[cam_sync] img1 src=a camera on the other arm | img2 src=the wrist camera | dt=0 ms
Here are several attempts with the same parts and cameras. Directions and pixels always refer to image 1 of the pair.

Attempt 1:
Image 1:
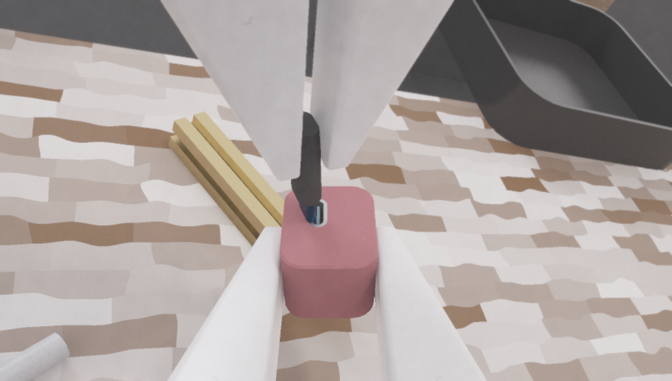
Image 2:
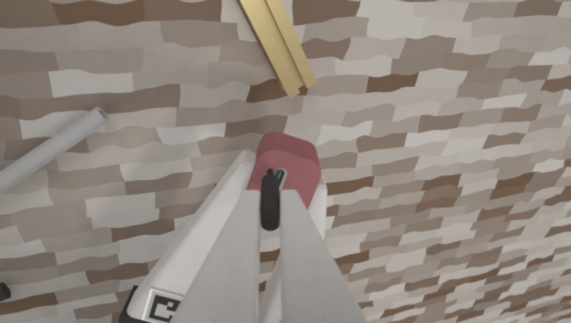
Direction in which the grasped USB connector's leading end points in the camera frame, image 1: [0.00, 0.74, 0.67]

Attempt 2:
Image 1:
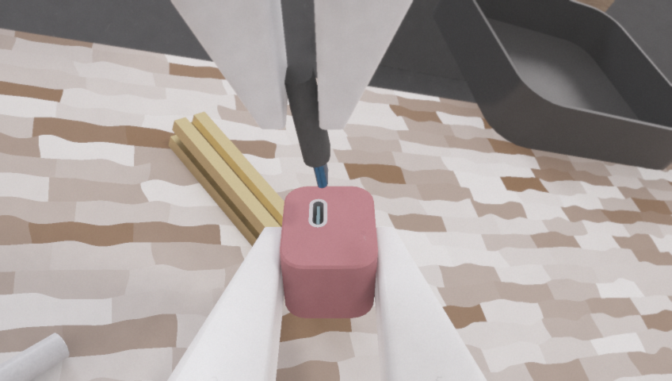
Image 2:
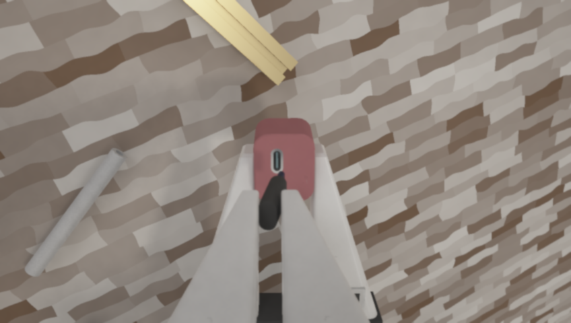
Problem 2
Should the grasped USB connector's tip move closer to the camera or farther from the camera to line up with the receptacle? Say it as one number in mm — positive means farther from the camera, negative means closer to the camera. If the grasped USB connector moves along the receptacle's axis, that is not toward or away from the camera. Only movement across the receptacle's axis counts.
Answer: 2.2
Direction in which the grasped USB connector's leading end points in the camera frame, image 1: [0.17, 0.77, 0.62]

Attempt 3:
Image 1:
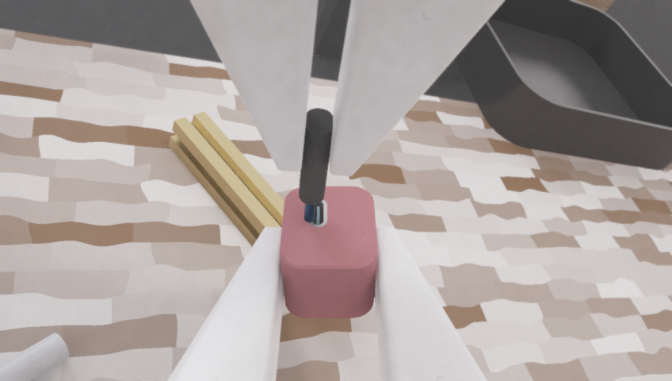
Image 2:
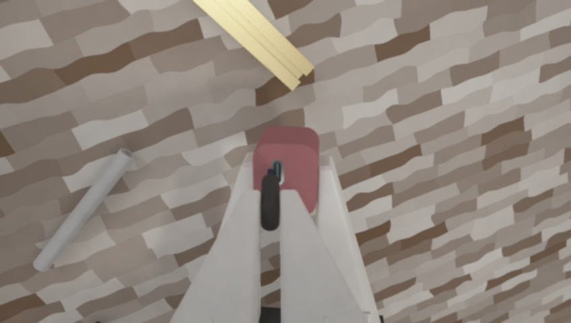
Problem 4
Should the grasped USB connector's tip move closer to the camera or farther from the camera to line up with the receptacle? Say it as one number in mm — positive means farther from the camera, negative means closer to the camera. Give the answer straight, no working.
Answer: 1.5
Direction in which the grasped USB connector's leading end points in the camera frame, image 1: [-0.11, 0.74, 0.66]

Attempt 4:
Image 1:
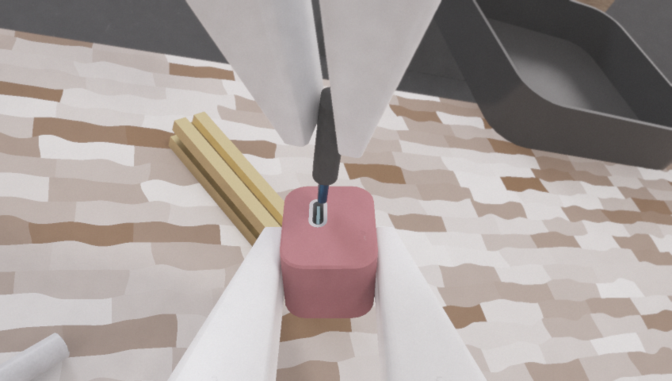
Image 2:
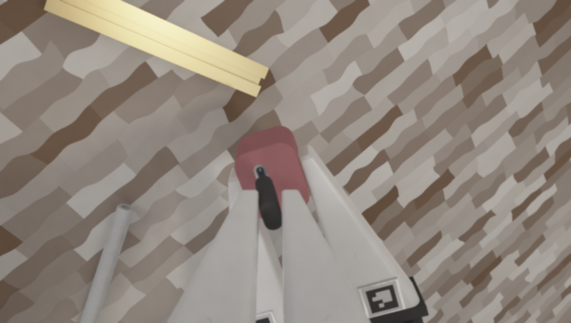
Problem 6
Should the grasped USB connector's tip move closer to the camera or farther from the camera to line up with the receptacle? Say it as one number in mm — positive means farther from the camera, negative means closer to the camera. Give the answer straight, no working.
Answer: -1.0
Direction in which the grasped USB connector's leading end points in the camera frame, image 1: [-0.11, 0.74, 0.66]

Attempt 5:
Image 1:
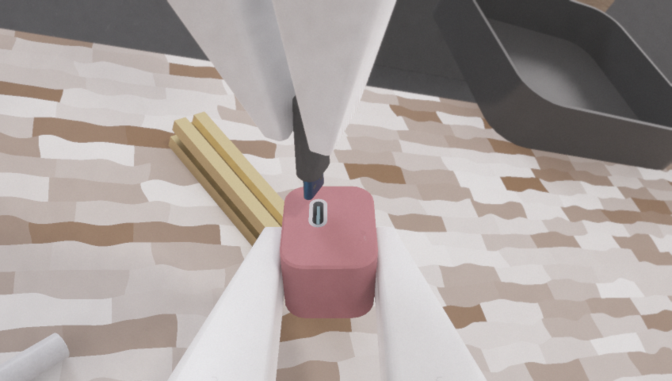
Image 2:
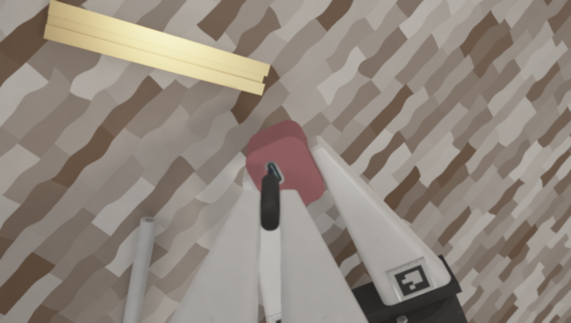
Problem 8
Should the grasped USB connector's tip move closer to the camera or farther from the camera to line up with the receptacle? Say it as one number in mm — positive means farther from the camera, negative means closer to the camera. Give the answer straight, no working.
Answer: -1.4
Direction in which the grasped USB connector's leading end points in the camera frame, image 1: [0.00, 0.74, 0.67]
